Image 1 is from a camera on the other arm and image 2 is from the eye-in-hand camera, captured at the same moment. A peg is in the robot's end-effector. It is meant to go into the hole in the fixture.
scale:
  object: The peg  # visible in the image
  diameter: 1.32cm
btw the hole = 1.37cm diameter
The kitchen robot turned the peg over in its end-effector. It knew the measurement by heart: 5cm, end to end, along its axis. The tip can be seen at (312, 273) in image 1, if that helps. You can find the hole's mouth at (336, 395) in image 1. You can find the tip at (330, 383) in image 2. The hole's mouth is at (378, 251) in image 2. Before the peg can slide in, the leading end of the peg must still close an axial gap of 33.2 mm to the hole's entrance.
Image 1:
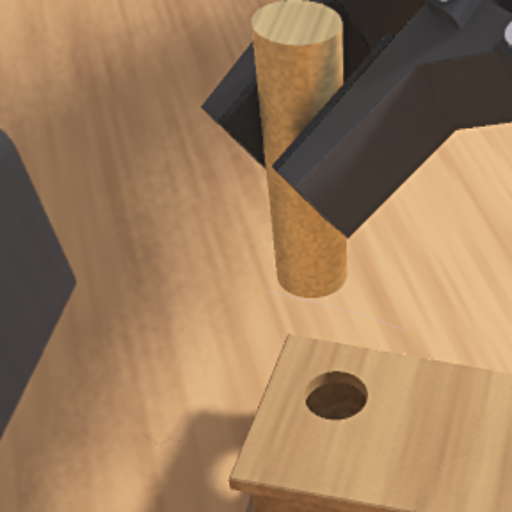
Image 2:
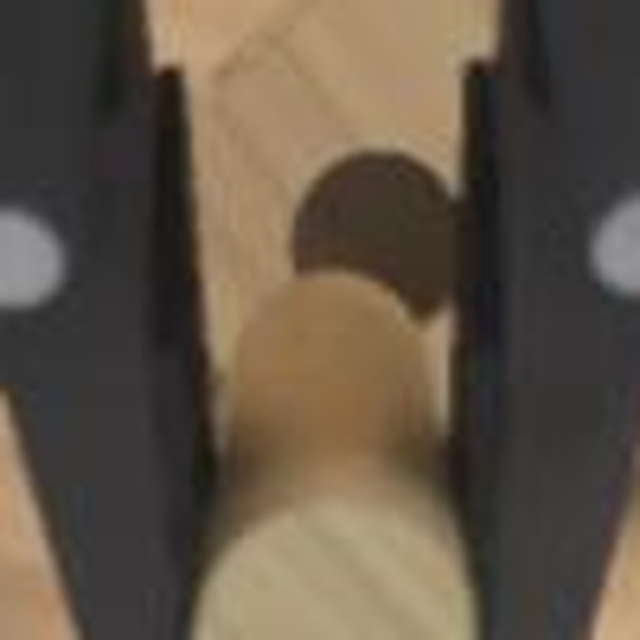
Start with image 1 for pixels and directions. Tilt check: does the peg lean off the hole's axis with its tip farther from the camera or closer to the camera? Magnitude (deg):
0 degrees
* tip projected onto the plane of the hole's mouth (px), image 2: (328, 275)
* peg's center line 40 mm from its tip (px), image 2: (334, 581)
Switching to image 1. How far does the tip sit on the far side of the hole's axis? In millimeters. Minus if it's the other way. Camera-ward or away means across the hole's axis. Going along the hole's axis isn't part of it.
2
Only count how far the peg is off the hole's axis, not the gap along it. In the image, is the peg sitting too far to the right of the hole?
No
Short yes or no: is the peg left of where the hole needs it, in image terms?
Yes
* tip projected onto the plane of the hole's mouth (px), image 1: (319, 388)
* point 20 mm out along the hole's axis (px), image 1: (333, 330)
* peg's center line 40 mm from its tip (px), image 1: (300, 81)
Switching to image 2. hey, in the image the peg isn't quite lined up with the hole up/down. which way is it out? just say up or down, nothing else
down
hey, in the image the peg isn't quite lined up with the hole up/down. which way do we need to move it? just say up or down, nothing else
up
